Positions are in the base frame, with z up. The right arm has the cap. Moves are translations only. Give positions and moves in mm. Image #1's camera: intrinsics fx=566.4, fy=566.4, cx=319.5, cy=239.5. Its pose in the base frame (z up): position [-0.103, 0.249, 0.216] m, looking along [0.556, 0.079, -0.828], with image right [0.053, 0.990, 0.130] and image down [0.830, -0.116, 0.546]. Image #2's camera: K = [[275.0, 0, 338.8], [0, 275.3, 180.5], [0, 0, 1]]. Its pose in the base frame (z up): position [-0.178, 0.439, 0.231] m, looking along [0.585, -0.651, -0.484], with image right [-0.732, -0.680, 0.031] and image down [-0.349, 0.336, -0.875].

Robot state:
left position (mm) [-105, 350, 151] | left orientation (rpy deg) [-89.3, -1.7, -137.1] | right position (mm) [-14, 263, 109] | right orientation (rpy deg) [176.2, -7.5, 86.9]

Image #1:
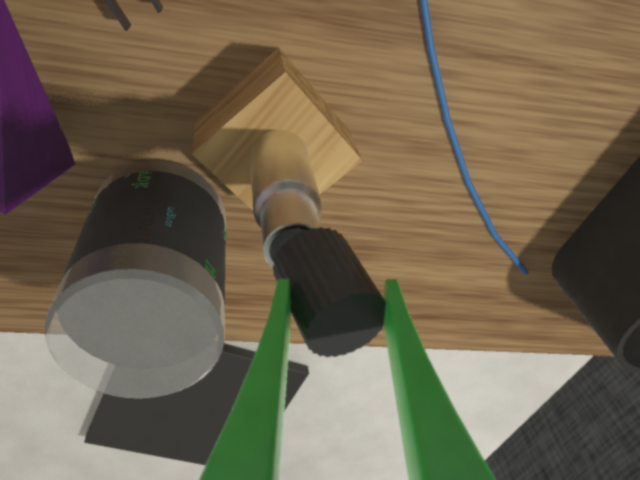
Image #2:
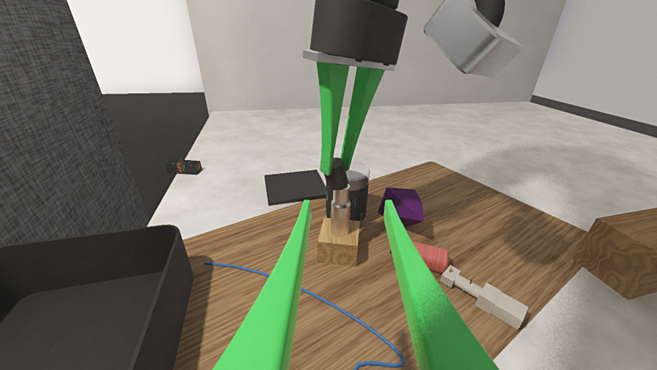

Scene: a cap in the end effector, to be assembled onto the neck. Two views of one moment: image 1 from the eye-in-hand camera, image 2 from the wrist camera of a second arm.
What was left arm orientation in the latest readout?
[-89.3, -1.7, -137.1]
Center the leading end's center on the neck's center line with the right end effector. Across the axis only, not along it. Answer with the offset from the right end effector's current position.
[-1, -4, 0]
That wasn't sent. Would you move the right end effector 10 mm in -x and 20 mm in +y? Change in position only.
[-10, 20, 0]
